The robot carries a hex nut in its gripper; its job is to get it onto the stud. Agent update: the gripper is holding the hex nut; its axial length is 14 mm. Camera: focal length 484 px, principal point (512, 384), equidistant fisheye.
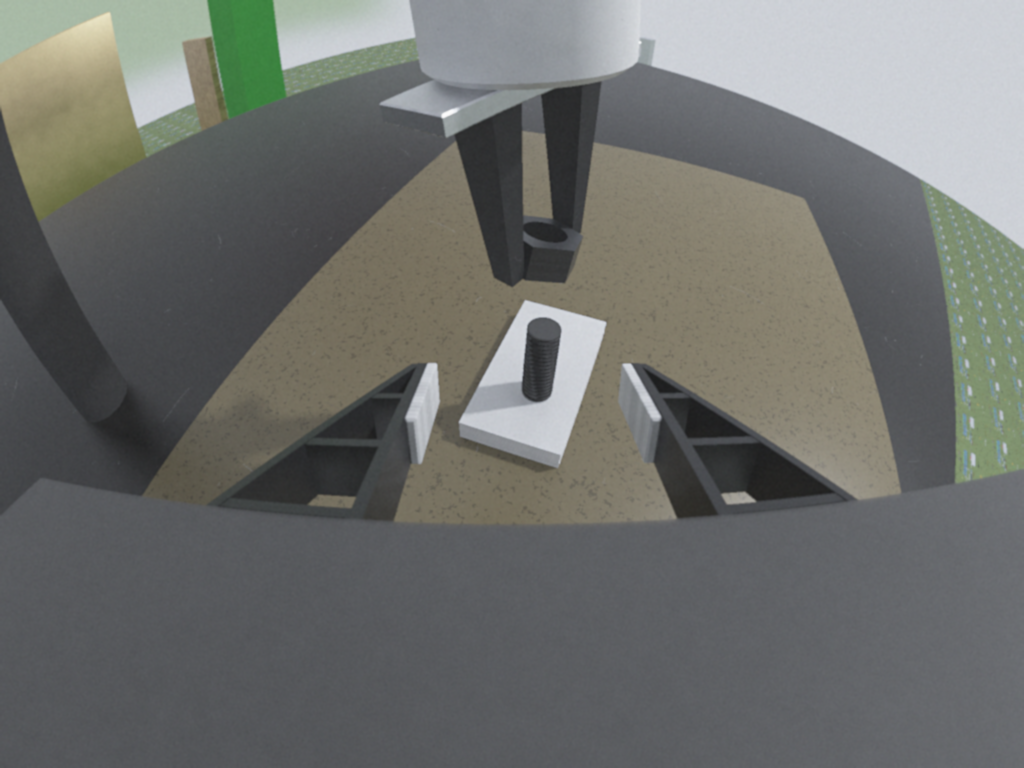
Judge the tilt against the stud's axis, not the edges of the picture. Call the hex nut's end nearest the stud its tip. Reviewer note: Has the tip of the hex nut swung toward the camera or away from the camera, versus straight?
The tip has swung 7° toward the camera.
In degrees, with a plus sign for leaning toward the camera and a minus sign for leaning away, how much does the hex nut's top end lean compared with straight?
-7°
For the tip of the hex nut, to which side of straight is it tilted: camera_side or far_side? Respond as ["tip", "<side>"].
["tip", "camera_side"]
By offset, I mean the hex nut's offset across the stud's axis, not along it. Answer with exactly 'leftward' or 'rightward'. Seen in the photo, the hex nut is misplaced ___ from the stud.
leftward
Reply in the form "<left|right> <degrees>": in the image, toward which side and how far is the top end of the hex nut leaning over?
right 8
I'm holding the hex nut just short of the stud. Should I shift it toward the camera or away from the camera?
I should shift it away from the camera.
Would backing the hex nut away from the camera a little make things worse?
No
